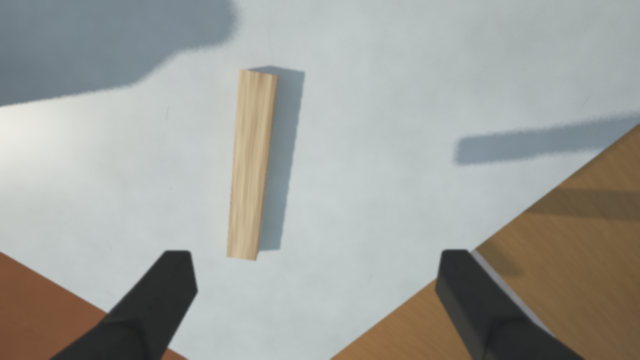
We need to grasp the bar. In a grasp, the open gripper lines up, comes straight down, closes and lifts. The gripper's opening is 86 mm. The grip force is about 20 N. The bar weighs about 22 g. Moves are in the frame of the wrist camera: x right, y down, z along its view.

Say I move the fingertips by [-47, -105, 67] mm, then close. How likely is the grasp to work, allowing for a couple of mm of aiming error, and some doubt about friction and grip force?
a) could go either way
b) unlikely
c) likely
a
